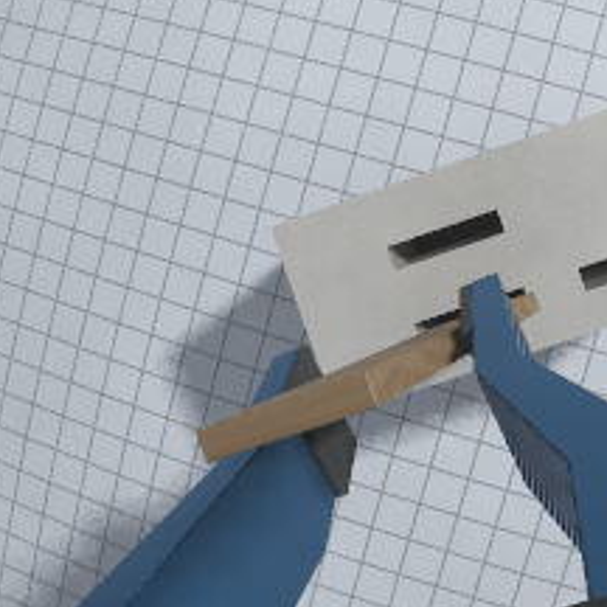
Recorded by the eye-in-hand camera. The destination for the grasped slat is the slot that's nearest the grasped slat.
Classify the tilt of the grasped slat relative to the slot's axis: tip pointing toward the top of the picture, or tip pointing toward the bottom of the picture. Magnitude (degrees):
down, 1°
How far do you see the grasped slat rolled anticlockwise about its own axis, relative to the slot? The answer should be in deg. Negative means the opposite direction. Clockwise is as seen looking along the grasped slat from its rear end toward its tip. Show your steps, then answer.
Across its tip, its midline runs from (480, 310) to (488, 329)
Matched to the slot, that would run from (481, 310) to (487, 329)
So it's rolled about 2° anticlockwise
Final answer: 2
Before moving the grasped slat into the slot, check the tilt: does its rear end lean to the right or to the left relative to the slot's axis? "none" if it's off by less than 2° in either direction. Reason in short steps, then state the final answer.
Tip at (484, 319)
50 mm back along its center line: (406, 358)
If it were straight, that would be at (464, 366)
The difference has a component of 58.8 px to the left
At about 6.6 px/mm, that's 58.8 / 6.6 = 8.9 mm
Its rear end leans asin(8.9 / 50) = 10° that way, so its tip points to the right
Final answer: left
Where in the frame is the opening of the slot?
(472, 317)
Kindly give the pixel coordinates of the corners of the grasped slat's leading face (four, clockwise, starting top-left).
(429, 329), (533, 290), (541, 310), (436, 347)
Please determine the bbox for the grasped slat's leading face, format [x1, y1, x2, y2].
[429, 290, 541, 347]
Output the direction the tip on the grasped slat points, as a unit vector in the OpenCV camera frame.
[0.24, -0.03, 0.97]
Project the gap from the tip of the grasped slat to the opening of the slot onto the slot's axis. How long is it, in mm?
Unclear when looking along the axis: roughly 0 to 21 mm. A look from the side would help.
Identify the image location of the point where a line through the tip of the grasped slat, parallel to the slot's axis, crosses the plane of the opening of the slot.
(486, 315)
